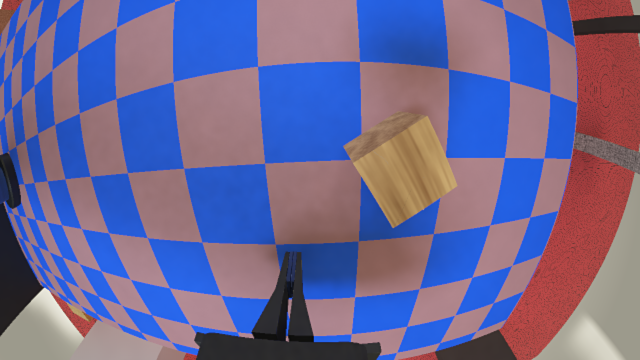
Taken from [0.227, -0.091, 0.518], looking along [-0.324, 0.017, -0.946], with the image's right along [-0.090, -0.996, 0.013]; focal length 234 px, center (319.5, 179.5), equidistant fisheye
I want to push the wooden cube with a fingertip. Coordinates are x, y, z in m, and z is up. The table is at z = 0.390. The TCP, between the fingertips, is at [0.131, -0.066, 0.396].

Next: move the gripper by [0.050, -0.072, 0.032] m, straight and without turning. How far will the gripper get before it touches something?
About 0.061 m
